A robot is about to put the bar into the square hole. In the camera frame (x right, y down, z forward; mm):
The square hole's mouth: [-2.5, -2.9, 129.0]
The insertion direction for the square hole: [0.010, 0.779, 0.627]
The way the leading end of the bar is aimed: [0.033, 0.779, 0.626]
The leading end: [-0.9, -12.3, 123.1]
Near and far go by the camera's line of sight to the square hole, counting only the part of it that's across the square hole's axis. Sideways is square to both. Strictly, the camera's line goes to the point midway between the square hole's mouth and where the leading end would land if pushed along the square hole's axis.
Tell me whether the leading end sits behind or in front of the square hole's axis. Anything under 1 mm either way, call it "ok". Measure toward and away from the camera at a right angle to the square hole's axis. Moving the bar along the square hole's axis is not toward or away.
Behind

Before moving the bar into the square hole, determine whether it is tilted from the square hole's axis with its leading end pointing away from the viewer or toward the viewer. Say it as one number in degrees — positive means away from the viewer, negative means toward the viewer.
0

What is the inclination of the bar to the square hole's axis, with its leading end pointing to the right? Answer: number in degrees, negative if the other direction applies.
1

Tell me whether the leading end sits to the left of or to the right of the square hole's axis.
Right
